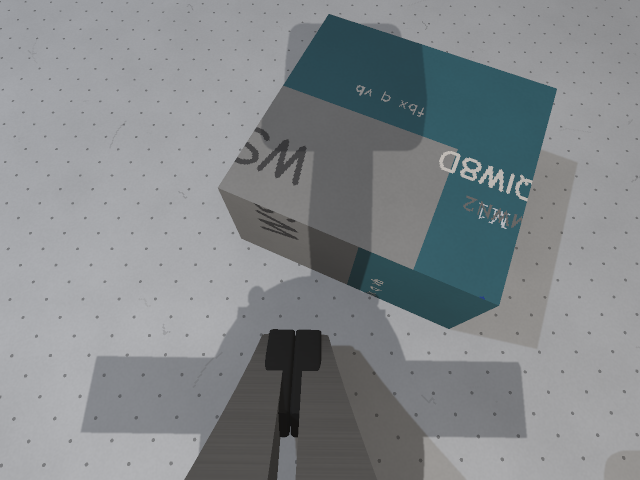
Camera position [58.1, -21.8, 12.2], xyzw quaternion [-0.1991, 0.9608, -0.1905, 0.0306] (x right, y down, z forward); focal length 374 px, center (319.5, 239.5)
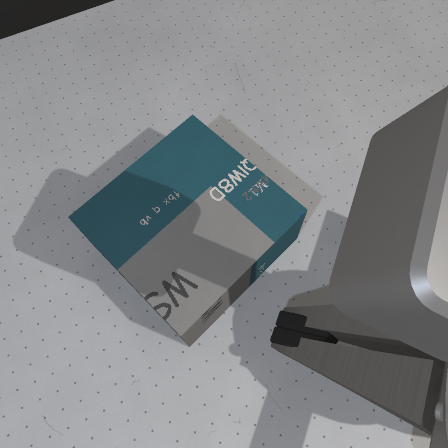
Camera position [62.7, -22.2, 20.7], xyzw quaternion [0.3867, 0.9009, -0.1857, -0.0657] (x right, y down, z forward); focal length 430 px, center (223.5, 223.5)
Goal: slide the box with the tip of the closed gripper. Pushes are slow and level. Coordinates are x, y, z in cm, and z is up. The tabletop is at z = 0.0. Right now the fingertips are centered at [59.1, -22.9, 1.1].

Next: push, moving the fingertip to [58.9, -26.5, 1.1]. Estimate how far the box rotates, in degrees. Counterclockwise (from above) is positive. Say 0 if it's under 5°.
0
